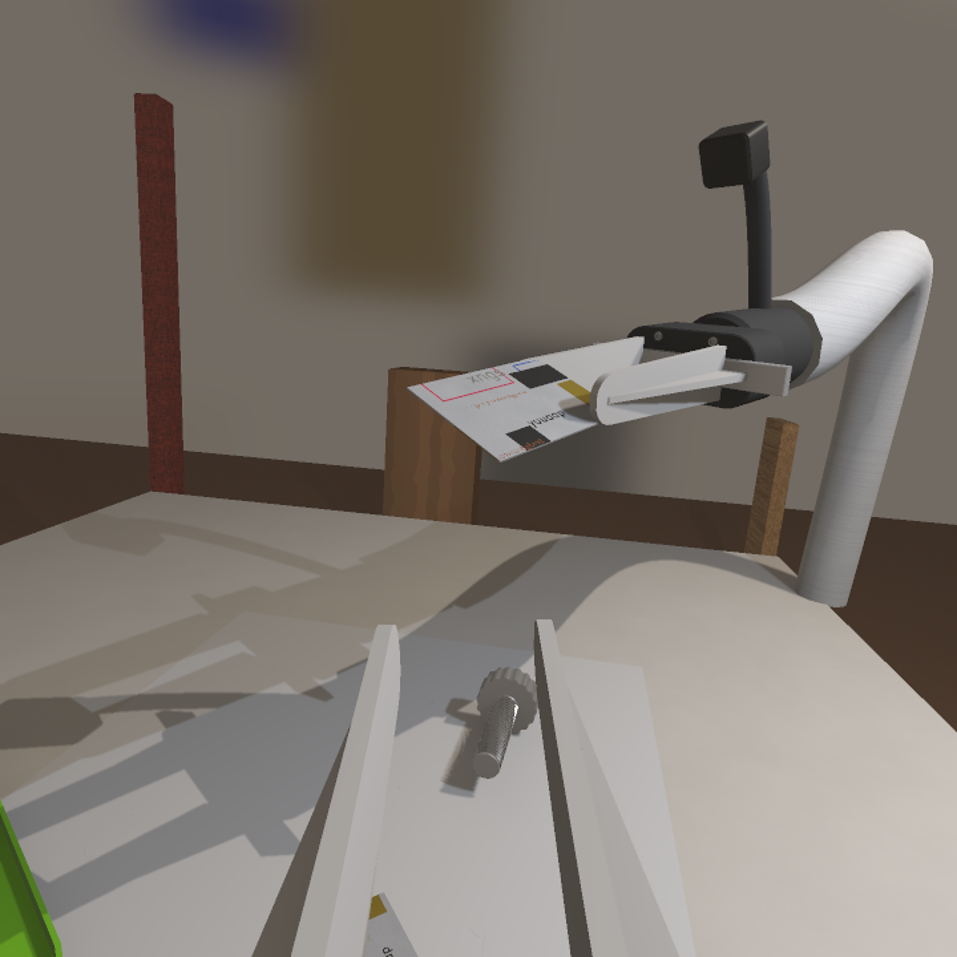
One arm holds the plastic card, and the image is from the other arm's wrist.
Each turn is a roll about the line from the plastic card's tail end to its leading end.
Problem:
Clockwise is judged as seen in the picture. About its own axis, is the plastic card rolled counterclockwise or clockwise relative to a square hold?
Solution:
Clockwise
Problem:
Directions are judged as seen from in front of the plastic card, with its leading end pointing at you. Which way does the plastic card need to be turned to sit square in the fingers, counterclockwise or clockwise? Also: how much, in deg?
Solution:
23° counterclockwise
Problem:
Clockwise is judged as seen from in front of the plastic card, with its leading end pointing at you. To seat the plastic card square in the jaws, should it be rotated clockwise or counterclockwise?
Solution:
Counterclockwise
